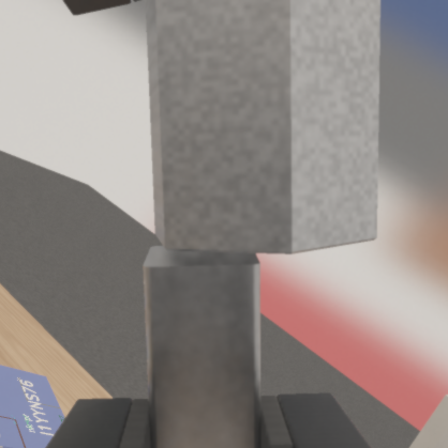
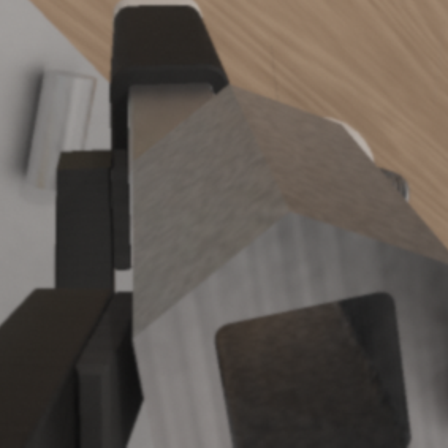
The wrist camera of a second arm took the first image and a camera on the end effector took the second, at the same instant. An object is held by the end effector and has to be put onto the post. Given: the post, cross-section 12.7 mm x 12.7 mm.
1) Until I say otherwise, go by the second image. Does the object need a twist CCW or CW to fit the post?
It needs an 8° twist CW.
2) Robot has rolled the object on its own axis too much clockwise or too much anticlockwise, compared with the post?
anticlockwise
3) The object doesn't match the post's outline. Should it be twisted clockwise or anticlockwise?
clockwise
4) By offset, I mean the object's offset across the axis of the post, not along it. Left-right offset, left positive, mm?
-7 mm
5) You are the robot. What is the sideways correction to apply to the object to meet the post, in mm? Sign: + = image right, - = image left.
-7 mm
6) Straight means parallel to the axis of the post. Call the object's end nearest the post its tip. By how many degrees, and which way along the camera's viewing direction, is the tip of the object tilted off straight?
2° away from the camera
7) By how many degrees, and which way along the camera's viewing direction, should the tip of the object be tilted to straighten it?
2° toward the camera
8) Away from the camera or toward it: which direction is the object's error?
Toward the camera.
